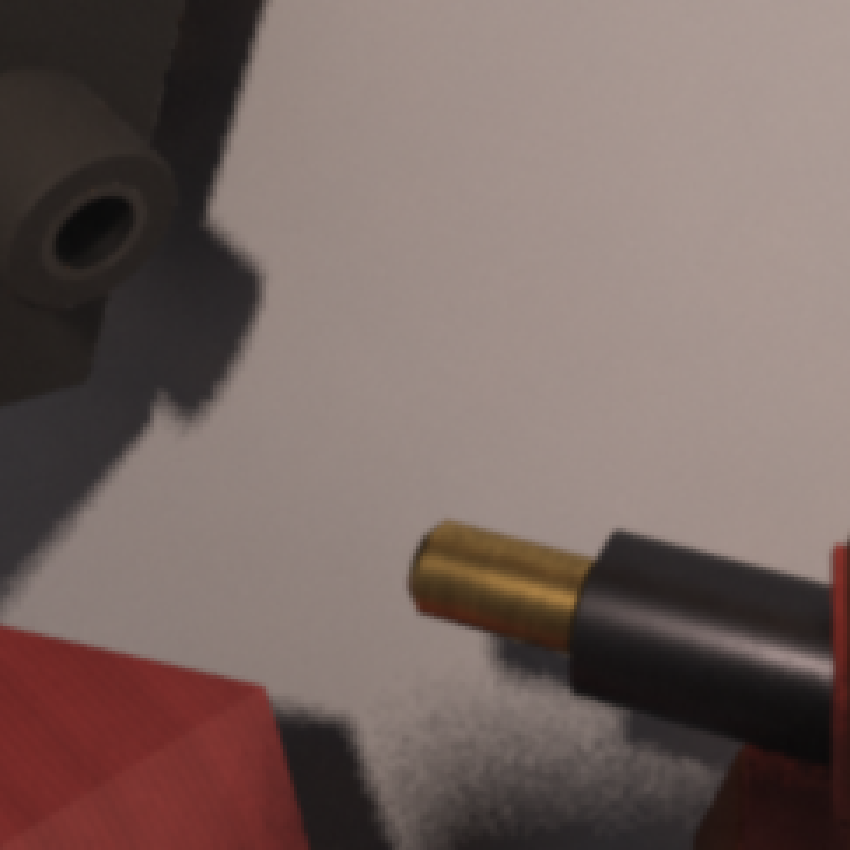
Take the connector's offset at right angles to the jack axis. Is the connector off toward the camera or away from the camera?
away from the camera
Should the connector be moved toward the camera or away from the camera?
toward the camera
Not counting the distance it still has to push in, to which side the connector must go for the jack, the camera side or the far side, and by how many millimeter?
To the camera side, 2 mm.
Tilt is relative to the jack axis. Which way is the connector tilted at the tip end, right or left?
Left
